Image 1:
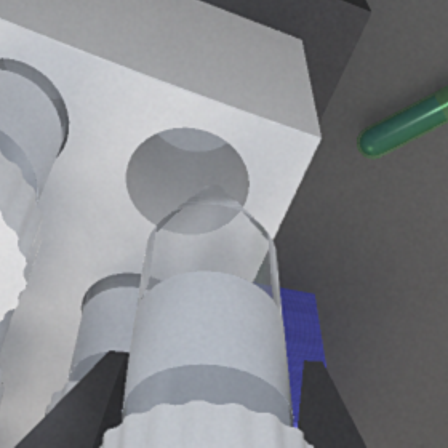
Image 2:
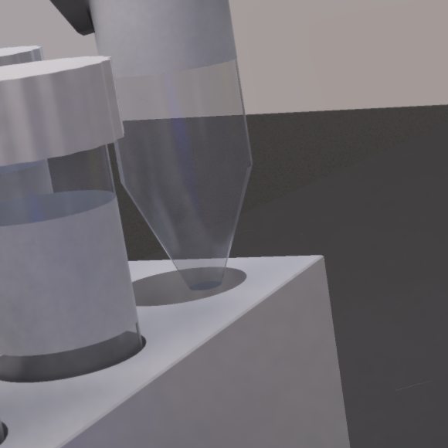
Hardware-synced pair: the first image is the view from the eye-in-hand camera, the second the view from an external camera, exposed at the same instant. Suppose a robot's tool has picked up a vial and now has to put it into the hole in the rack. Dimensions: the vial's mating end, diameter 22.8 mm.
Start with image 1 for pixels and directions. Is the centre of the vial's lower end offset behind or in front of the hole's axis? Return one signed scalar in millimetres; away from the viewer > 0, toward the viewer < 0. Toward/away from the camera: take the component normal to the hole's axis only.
2
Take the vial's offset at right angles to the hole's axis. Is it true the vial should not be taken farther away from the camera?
Yes
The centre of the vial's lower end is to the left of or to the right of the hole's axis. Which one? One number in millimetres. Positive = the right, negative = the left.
5
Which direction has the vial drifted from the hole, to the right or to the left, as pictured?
It has drifted to the right.
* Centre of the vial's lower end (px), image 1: [213, 196]
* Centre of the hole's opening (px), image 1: [187, 183]
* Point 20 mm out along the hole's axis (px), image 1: [181, 243]
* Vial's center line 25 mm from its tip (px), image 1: [210, 275]
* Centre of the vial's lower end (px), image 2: [205, 285]
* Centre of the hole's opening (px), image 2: [179, 285]
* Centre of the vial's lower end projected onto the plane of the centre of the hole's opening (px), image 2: [205, 286]
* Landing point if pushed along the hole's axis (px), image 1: [213, 196]
